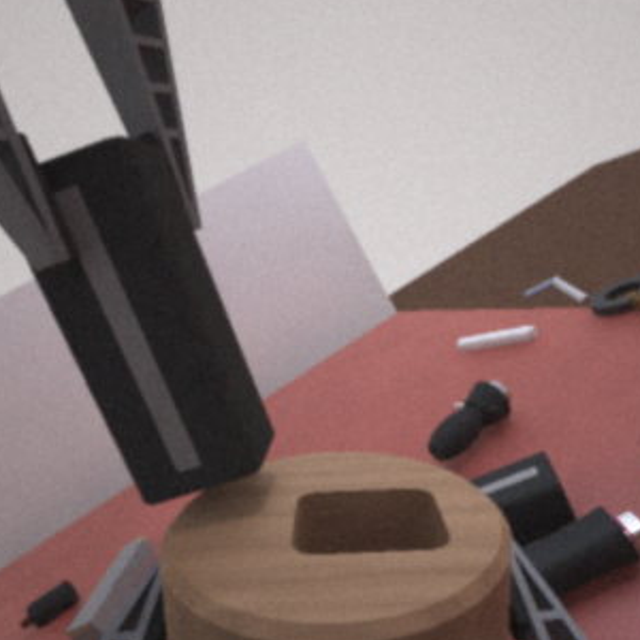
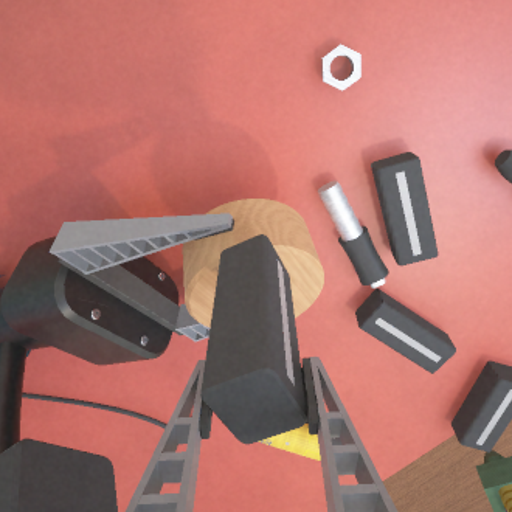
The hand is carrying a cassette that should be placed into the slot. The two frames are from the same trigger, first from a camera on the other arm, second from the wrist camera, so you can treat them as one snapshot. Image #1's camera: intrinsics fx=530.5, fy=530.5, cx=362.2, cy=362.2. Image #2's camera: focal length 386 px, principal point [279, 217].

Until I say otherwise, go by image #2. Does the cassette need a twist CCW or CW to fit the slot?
It needs a 4° twist CCW.
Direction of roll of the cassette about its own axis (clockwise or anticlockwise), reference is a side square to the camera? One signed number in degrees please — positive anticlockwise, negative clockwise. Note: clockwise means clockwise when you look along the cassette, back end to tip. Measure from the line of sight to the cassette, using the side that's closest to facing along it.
26
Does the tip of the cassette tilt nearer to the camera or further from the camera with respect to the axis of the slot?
Further
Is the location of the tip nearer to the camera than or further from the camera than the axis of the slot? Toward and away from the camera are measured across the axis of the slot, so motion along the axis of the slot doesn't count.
Nearer
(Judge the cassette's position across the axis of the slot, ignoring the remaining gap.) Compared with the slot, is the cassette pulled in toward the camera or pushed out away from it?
Pulled in
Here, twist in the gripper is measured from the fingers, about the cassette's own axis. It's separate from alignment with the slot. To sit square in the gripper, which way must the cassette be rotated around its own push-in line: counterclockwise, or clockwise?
It must be rotated clockwise, by 26 degrees.
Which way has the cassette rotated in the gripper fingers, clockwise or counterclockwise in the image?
Counterclockwise
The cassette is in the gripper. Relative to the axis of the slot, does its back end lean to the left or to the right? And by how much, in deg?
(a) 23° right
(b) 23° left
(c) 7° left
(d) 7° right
c
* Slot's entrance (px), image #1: [368, 517]
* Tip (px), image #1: [215, 468]
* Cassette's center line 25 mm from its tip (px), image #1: [164, 353]
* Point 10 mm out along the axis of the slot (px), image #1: [368, 465]
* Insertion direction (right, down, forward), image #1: [0.01, 0.98, 0.22]
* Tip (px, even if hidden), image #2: [255, 265]
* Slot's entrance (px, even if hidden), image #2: [259, 304]
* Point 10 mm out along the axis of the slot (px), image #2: [263, 323]
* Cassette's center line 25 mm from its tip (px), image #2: [255, 310]
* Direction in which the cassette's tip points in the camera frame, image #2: [-0.05, -0.48, 0.88]
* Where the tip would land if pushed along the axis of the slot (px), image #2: [253, 256]
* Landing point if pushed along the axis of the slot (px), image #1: [216, 489]
